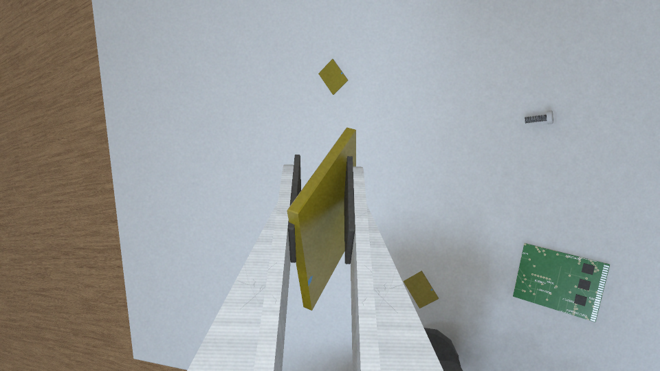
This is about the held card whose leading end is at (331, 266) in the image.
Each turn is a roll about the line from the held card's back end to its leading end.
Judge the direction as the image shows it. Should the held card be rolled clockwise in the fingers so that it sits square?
No
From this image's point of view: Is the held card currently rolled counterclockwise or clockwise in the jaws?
Clockwise
